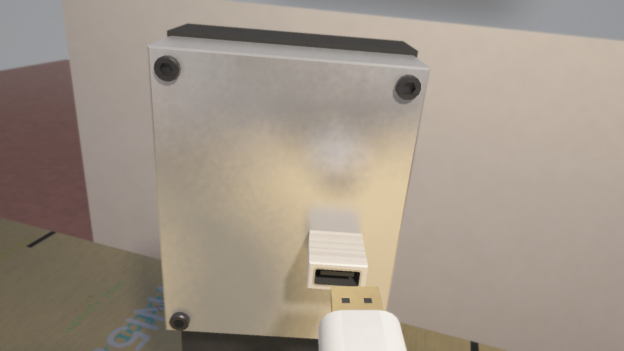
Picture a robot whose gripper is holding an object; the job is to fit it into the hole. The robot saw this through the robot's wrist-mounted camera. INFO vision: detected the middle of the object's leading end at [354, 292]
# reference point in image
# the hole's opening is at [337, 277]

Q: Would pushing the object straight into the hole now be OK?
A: Not yet. Turn the object 4.5° clockwise, as seen from its tail end. Move the object 0.4 cm left and 0.5 cm to the far side. Then slide it straight in.
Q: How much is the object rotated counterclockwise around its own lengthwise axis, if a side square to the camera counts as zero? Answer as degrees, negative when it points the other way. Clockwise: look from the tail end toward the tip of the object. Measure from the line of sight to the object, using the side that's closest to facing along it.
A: -8.4
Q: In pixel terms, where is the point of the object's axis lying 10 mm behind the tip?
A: [358, 320]
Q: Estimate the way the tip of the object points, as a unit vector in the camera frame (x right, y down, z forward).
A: [0.00, -0.40, 0.92]
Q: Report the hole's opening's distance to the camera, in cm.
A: 13.1 cm
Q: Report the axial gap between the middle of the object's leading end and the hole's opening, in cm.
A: 1.3
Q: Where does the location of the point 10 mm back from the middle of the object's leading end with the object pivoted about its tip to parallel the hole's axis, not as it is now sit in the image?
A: [358, 320]
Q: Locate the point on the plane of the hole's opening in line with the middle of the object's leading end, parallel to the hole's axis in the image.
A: [350, 262]
